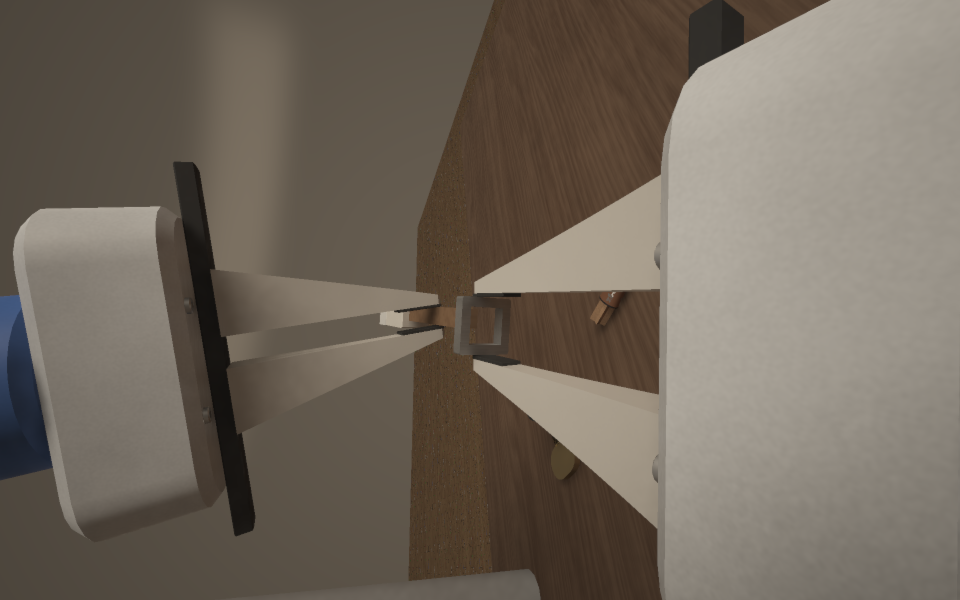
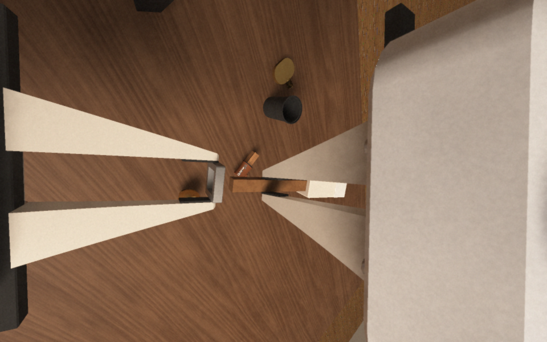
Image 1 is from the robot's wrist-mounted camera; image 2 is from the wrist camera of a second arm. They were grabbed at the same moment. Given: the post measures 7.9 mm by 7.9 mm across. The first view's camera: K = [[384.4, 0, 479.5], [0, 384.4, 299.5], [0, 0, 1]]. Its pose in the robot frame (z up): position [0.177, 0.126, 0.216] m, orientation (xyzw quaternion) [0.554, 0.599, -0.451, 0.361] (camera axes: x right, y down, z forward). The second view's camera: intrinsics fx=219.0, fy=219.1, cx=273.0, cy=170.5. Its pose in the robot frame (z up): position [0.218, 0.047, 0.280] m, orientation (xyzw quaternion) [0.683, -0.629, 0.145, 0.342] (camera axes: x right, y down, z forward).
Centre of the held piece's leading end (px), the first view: (479, 325)
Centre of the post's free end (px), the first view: (468, 318)
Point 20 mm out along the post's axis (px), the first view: (497, 321)
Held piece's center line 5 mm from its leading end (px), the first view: (486, 326)
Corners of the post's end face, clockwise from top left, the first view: (460, 308), (478, 309), (476, 328), (459, 328)
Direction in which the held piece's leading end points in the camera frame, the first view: [-0.52, -0.01, 0.85]
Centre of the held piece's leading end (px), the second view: (219, 180)
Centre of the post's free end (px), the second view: (231, 184)
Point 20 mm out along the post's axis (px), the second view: (197, 184)
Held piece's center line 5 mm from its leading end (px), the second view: (210, 180)
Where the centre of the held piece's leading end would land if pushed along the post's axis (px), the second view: (231, 180)
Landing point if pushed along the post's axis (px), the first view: (469, 324)

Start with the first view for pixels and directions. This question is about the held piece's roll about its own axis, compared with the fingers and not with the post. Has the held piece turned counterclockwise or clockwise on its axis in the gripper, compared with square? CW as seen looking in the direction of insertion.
Clockwise

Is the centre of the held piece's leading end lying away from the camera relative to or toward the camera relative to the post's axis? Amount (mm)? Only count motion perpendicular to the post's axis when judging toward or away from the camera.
0 mm

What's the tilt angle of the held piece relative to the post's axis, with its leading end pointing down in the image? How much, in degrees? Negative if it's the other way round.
0

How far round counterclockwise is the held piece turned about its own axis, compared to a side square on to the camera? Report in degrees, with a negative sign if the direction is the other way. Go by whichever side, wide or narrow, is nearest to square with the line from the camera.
5

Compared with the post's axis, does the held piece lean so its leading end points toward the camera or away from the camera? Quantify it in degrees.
0°
